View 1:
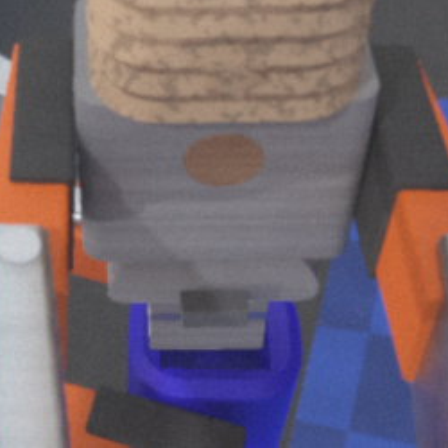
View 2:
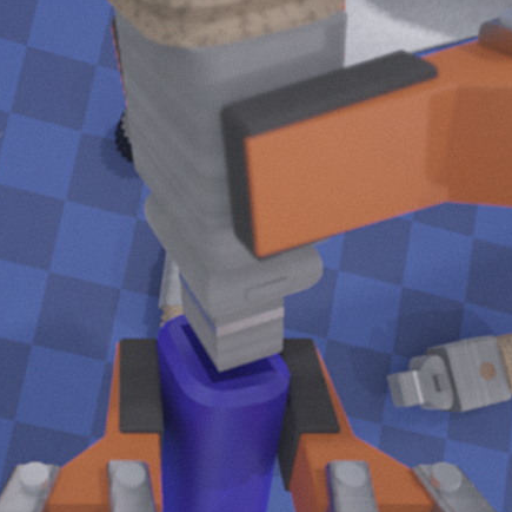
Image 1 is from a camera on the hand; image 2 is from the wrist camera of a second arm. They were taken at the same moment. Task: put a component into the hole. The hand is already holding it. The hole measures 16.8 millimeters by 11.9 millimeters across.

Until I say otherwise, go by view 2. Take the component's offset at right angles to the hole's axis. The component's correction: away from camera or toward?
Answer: Away from the camera.
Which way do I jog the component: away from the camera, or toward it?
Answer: away
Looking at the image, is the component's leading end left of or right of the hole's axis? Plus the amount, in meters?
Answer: 0.001 m right
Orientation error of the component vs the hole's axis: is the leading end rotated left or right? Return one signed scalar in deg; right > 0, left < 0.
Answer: 6.0
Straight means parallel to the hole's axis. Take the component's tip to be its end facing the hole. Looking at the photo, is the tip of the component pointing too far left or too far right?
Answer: It's pointing too far right.
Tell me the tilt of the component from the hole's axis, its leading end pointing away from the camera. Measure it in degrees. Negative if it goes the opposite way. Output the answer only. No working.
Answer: 3.9
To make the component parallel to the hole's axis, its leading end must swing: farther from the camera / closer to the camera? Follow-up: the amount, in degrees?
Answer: 3.9° closer
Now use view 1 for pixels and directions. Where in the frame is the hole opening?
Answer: (213, 331)
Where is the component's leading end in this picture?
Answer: (202, 316)
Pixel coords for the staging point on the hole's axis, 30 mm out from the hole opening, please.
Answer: (227, 235)
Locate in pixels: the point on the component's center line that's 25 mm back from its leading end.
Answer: (209, 214)
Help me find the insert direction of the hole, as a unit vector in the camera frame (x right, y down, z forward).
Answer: [0.03, 0.67, 0.74]
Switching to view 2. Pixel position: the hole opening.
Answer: (225, 346)
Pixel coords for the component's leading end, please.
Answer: (230, 332)
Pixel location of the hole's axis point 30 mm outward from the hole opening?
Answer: (240, 201)
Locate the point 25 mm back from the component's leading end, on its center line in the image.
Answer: (225, 213)
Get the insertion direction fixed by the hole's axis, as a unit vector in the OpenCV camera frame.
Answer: [0.01, 0.80, 0.59]
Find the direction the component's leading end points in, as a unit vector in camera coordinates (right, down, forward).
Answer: [0.12, 0.77, 0.63]
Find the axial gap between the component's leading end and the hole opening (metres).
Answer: 0.005
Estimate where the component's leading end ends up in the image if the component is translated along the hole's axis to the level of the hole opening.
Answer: (228, 353)
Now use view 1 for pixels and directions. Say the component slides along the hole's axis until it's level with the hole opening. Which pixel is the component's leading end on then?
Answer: (200, 329)
